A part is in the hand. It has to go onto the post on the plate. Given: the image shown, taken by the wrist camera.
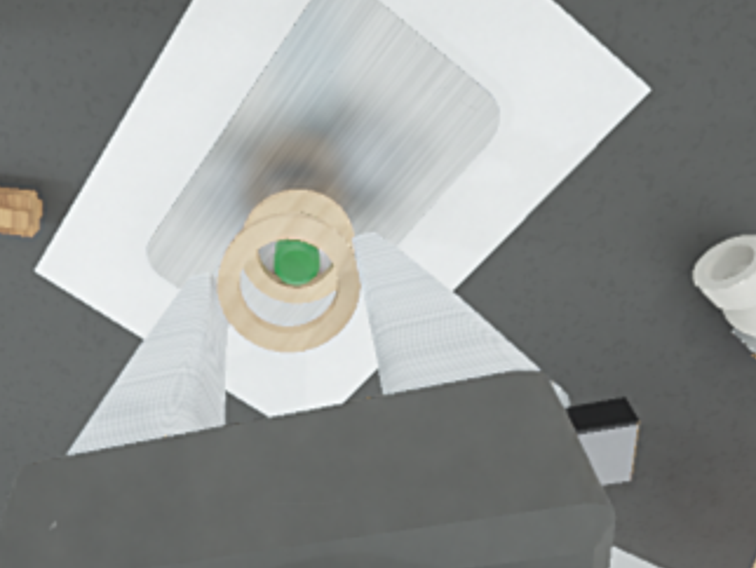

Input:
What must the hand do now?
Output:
Swing the part's back end 6 degrees farther from the camera, pivoting on its leading end. Shift the part 6 mm farther from the camera. Then slide it straight on.
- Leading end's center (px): (288, 281)
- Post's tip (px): (296, 266)
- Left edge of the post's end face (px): (279, 265)
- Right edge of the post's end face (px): (314, 266)
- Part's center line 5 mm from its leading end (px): (288, 286)
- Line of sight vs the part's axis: 18 degrees
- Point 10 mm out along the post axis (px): (296, 279)
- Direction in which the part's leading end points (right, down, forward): [0.05, -0.37, 0.93]
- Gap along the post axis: 24 mm
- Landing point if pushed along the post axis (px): (290, 248)
